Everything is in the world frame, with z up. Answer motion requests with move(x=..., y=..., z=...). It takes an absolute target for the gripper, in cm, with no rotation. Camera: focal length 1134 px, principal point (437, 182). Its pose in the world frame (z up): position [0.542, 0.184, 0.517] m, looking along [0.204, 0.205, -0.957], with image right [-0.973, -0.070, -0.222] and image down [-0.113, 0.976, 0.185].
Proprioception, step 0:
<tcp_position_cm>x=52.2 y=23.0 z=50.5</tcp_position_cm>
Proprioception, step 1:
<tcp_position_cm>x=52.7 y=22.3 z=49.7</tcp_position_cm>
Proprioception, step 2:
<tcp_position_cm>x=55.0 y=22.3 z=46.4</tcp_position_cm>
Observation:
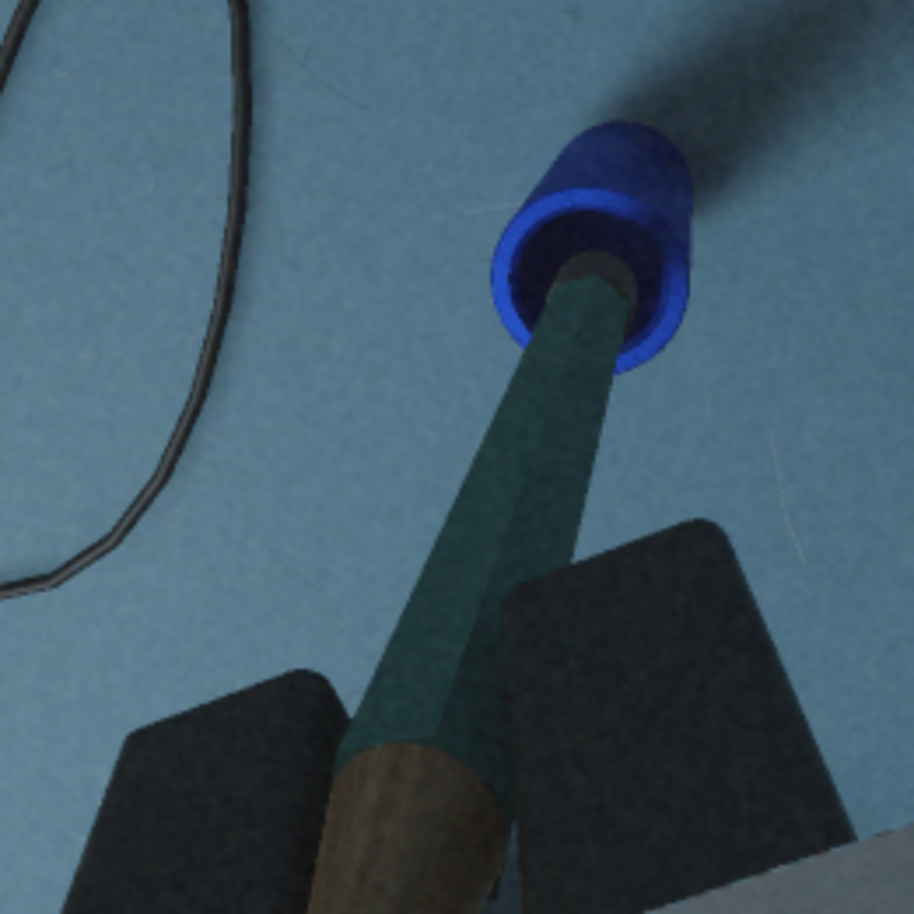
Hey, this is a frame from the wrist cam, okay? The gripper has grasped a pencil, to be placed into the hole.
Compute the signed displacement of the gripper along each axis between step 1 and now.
x=2.3 y=0.0 z=-3.3
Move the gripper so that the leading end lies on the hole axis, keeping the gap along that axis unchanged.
move(x=55.1, y=22.3, z=46.4)
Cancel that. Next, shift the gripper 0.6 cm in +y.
move(x=55.0, y=22.9, z=46.4)
